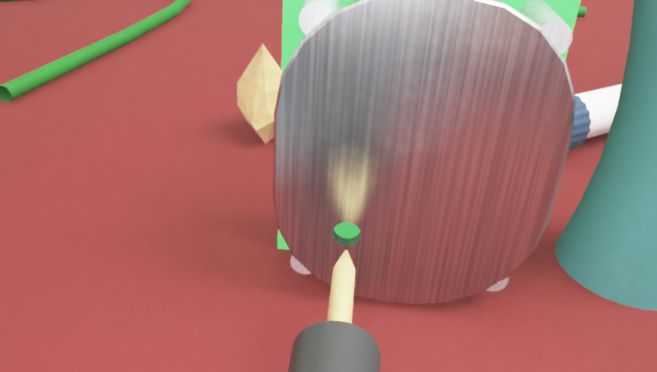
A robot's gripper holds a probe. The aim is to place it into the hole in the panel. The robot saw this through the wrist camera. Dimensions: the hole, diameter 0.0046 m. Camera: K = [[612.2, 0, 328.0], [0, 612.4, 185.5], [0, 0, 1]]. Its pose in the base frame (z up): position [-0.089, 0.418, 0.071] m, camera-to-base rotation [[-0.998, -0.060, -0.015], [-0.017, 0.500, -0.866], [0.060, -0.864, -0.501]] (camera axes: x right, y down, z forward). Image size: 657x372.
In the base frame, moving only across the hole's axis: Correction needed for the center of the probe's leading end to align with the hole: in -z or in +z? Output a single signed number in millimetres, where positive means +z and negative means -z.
1

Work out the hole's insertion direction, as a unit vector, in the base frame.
[-0.05, -1.00, 0.00]

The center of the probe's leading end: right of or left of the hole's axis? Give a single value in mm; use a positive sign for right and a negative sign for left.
0

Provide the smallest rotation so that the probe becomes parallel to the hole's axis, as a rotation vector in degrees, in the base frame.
[0, 0, 1]
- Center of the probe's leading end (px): [346, 251]
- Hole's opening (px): [346, 234]
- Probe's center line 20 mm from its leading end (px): [337, 341]
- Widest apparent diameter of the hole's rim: 28 px
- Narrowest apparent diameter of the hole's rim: 23 px
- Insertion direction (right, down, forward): [0.07, -0.50, 0.87]
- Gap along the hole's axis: 4 mm
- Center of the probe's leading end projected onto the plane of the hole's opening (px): [347, 237]
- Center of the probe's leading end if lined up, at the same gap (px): [345, 248]
